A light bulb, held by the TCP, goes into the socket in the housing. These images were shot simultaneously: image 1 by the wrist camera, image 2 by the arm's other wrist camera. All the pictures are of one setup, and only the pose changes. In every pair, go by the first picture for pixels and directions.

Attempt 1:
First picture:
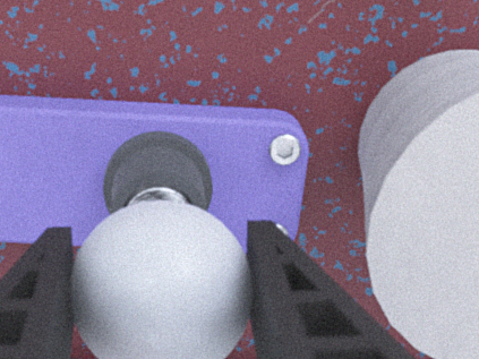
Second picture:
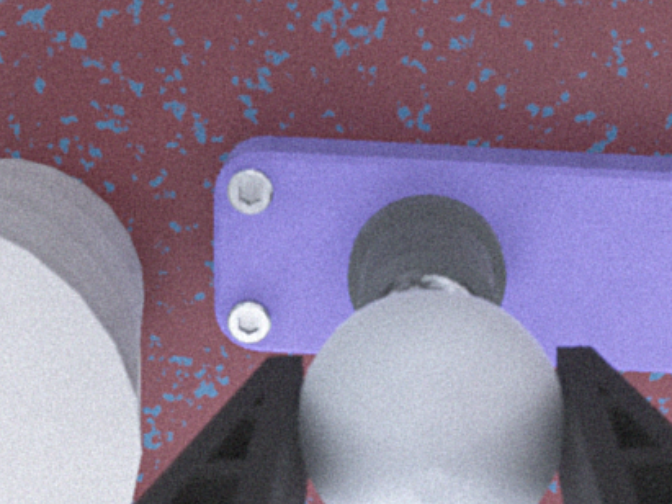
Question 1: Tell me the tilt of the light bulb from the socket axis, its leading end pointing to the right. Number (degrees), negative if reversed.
0

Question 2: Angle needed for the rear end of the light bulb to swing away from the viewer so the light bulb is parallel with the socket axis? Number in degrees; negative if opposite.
0

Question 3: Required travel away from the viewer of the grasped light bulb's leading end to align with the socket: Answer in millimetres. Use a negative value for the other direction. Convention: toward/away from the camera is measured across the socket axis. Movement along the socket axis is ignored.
0.0

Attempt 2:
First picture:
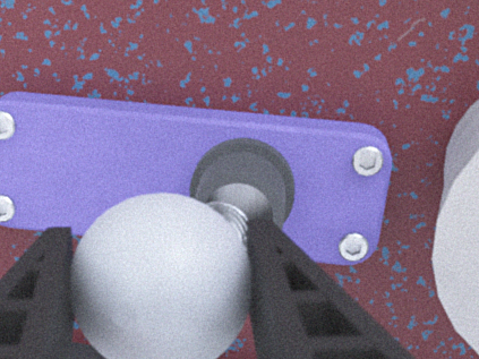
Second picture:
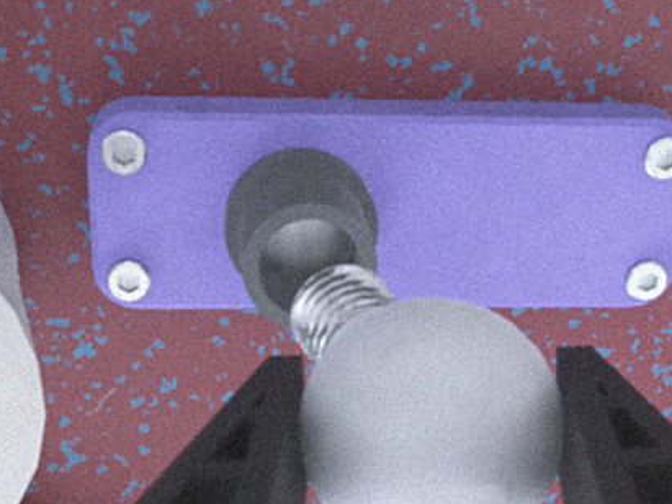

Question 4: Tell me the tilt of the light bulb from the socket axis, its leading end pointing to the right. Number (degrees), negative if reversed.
15

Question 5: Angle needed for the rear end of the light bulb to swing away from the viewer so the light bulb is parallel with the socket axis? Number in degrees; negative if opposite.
2

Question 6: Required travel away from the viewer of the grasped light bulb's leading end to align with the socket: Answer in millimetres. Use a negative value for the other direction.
0.5

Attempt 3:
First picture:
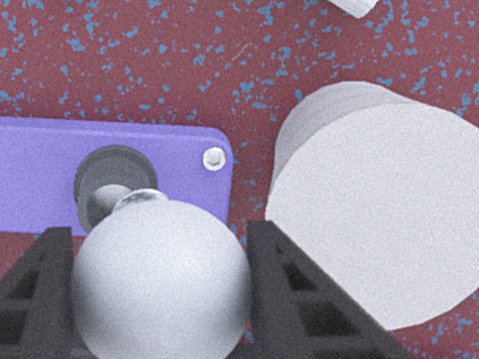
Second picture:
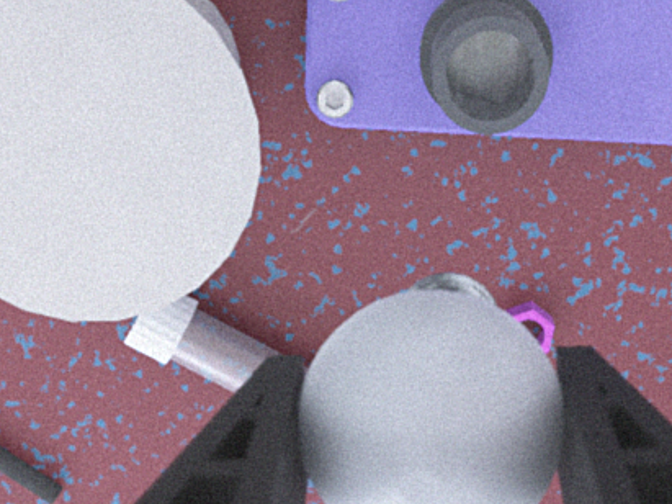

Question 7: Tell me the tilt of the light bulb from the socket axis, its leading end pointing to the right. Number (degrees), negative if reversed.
-5

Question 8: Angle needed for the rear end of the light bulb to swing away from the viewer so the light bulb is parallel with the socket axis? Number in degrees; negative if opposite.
1

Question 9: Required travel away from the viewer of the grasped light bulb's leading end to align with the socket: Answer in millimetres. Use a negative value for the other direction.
20.9
